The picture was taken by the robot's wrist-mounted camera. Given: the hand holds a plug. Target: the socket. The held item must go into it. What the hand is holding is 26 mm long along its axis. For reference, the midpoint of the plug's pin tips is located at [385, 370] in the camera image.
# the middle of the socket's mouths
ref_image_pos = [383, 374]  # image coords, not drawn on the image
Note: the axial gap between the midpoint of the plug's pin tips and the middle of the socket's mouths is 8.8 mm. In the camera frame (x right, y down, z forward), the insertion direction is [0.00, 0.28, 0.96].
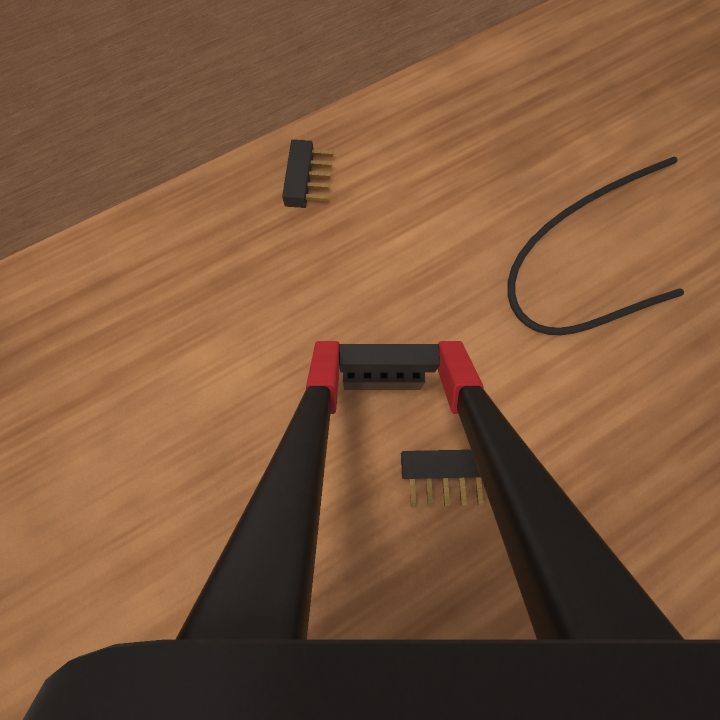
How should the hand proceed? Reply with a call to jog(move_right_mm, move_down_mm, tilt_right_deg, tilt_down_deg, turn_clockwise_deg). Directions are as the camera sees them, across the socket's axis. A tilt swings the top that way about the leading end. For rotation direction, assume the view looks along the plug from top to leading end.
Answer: jog(-0.3, 0.0, 0, 0, 0)

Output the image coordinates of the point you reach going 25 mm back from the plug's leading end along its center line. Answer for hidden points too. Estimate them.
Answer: [389, 354]

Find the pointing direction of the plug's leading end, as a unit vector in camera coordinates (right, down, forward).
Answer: [0.00, 0.28, 0.96]

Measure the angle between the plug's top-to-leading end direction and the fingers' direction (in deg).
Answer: 44 deg

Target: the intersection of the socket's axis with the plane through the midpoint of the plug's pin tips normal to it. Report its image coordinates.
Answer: [384, 369]

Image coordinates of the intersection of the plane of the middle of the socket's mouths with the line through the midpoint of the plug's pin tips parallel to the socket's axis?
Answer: [384, 374]

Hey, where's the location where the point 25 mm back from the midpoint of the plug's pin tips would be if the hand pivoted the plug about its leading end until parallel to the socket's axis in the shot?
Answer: [389, 354]
